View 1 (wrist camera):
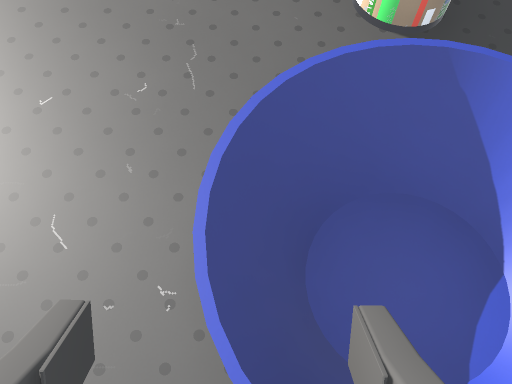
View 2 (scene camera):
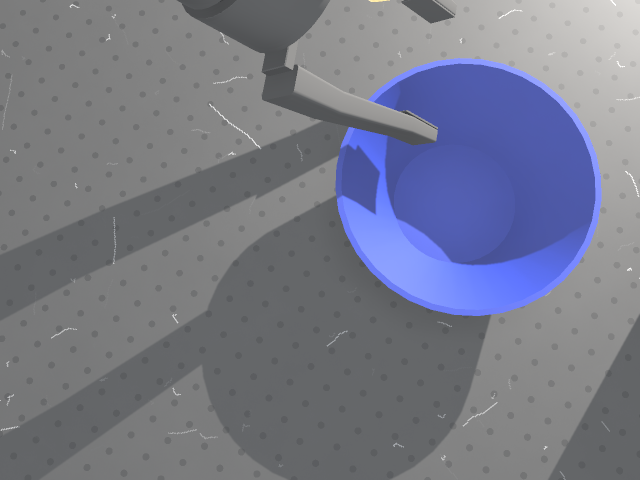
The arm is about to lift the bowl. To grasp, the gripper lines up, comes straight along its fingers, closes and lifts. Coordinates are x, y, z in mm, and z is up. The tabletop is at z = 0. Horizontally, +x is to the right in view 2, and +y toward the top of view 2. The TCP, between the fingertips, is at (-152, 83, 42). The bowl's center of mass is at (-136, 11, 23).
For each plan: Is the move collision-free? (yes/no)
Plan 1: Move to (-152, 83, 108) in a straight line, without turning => yes
